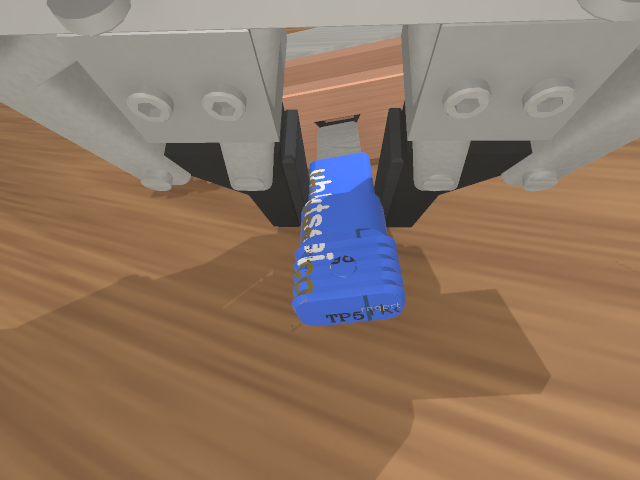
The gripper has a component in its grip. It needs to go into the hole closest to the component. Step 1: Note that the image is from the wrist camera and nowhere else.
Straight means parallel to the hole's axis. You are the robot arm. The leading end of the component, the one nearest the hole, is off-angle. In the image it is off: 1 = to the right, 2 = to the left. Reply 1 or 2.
2
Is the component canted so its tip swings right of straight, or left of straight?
Left
